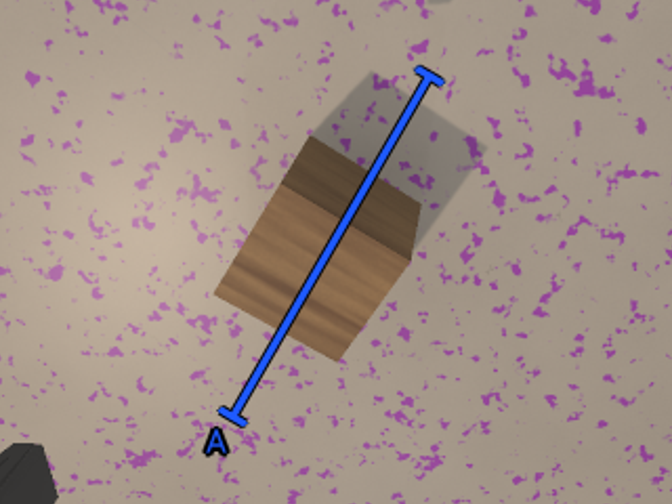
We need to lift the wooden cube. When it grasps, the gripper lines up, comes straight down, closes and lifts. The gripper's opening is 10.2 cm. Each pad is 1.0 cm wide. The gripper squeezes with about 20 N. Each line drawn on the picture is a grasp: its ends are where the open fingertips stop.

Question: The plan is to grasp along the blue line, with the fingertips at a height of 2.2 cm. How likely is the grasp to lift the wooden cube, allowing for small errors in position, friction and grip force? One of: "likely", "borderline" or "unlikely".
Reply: likely
